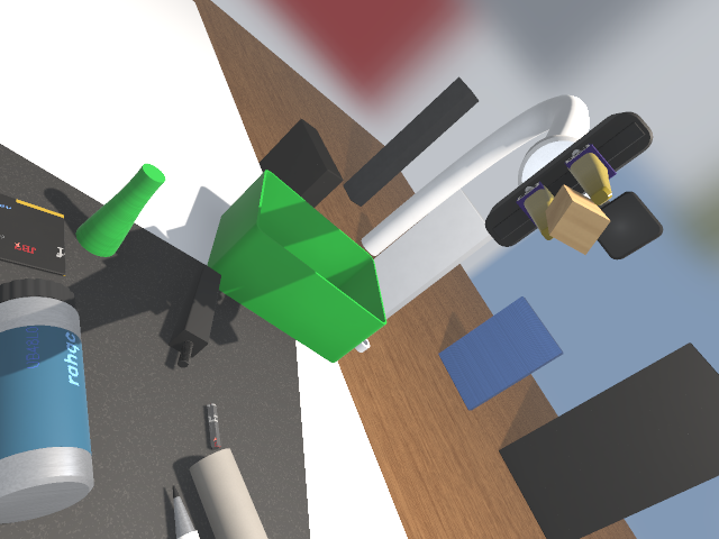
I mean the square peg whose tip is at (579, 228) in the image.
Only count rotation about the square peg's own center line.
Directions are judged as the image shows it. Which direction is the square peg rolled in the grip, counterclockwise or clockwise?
Counterclockwise
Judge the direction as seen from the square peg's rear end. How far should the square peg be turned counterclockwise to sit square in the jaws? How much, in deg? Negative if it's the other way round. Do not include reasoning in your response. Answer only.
21
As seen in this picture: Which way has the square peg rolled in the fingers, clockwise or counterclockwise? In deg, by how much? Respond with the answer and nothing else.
21° counterclockwise
